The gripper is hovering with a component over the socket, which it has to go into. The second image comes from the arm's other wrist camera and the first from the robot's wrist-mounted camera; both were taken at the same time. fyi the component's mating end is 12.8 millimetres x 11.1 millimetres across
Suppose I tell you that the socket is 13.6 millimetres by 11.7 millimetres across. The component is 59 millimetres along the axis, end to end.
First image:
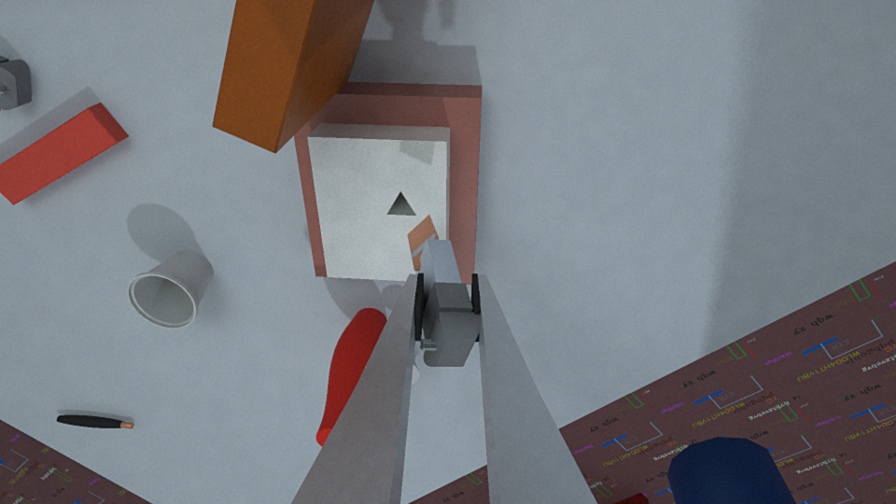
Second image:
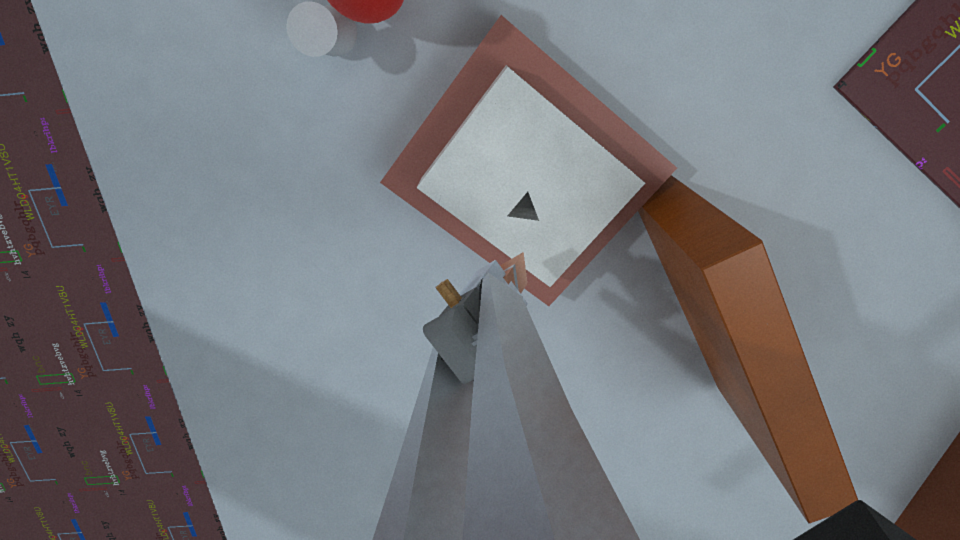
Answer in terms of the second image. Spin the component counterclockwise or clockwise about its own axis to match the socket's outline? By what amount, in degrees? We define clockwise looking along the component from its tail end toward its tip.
counterclockwise, 14°
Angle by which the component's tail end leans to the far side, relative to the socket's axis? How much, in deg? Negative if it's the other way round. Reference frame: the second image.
1
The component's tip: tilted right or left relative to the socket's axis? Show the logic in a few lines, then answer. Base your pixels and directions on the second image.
Tip at [516, 266]
50 mm back along its center line: [466, 338]
If it were straight, that would be at [525, 332]
The difference has a component of 59.0 px left
At about 3.43 px/mm, that's 59.0 / 3.43 = 17.2 mm
Its tail end leans asin(17.2 / 50) = 20° that way, so its tip points right
Final answer: right
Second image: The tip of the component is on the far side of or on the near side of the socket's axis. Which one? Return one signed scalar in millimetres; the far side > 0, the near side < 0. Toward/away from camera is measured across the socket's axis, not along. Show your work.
The second image: tip at [516, 266], socket at [524, 209]
The first image: tip at [425, 228], socket at [401, 207]
Let g be the gap along the axis, d the offset away from the second image's camera, and s the offset to the right in the second image
s ≈ -6.9 mm
In the second image it looks 19.9 mm out along the axis: 0.29 g + 0.96 d + 0.05 s = 19.9
In the first image it looks 4.6 mm out along the axis: 0.48 g - 0.82 d - 0.33 s = 4.6
Solving: g = 27.0 mm, d = 12.9 mm
Final answer: 12.9
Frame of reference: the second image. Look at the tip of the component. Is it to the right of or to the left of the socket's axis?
left
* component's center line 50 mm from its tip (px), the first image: [449, 330]
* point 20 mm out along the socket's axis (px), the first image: [393, 229]
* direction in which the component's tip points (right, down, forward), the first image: [-0.19, -0.69, 0.70]
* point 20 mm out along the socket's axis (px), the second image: [528, 224]
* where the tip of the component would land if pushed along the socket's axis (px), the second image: [513, 242]
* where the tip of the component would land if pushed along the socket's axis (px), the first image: [432, 197]
